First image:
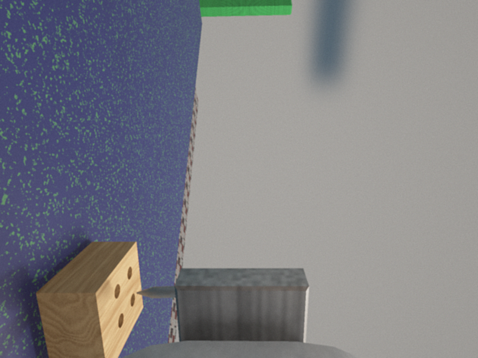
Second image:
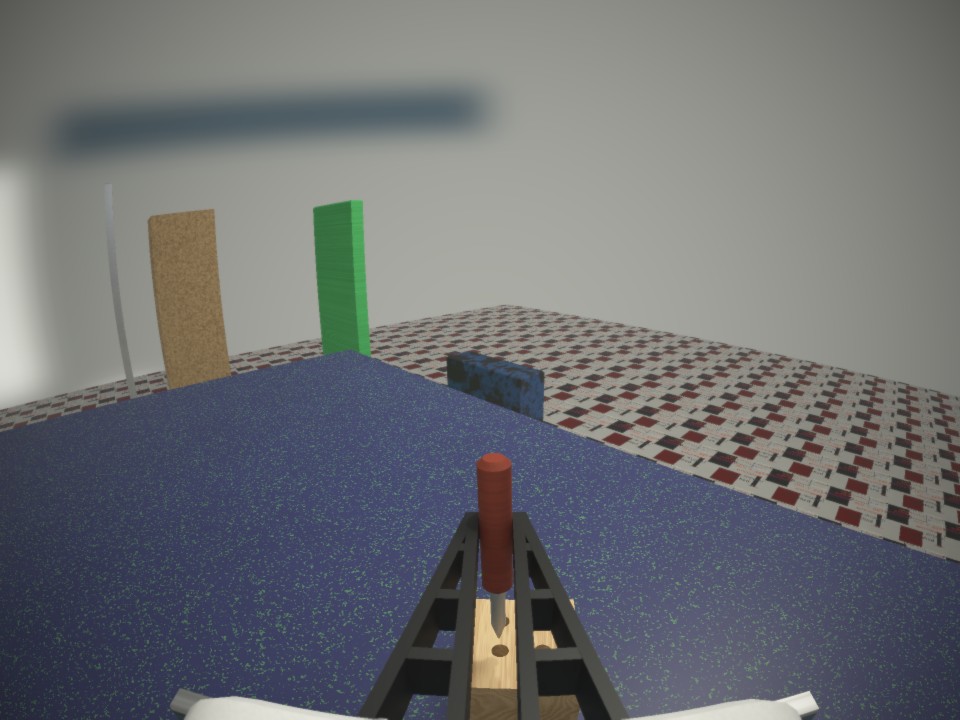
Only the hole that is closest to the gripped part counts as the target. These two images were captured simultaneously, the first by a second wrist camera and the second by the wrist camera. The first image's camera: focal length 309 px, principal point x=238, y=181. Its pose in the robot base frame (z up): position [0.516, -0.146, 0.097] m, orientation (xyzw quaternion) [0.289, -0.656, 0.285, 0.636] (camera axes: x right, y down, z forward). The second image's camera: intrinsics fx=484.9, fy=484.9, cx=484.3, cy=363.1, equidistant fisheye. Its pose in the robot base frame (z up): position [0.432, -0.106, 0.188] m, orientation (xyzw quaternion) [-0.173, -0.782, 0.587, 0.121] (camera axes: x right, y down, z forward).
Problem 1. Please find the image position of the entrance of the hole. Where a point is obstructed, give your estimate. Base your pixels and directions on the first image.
x=117, y=291
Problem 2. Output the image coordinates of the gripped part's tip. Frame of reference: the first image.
x=136, y=292
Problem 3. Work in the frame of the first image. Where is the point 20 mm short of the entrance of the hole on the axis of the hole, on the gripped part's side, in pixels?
x=157, y=291
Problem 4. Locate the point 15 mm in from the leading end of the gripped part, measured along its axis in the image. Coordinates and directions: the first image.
x=167, y=292
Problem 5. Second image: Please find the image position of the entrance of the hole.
x=500, y=650
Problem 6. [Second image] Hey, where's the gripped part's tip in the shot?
x=498, y=637
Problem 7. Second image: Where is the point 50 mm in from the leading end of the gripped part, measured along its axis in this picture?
x=495, y=534
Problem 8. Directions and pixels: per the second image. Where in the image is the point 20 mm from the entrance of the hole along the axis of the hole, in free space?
x=500, y=617
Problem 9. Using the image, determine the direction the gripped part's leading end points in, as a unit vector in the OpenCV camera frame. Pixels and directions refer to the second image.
[0.03, 0.97, 0.26]
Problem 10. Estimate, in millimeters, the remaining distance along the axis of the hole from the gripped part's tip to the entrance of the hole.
10.3 mm
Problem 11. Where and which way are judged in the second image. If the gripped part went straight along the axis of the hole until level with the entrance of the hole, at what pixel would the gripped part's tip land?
x=498, y=654
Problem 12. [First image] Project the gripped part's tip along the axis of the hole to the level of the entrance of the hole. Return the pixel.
x=115, y=292
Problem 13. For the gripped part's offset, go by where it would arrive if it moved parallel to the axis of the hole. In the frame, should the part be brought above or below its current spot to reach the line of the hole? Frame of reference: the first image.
Above
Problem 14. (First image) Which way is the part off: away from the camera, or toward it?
toward
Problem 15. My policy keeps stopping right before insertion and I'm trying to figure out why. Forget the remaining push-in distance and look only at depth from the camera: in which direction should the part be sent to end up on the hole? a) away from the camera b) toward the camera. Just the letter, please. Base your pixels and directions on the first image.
a
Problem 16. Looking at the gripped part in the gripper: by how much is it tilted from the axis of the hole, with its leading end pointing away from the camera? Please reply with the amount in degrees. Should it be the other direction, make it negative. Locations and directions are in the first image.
0
